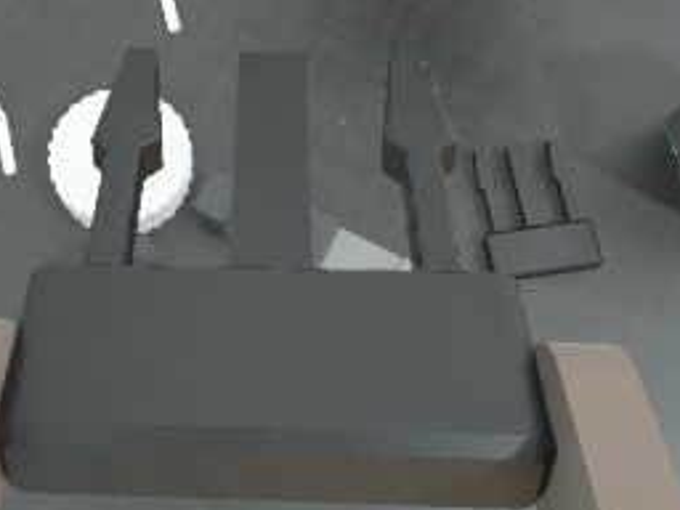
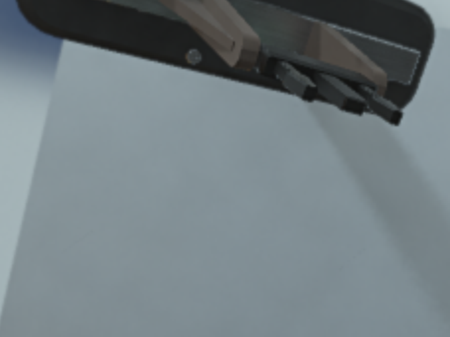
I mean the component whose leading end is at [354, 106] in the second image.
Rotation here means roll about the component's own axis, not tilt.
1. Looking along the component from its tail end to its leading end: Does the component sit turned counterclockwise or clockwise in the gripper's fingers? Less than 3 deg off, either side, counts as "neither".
neither
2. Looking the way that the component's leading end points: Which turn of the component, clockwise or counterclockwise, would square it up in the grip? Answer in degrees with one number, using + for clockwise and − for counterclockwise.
2
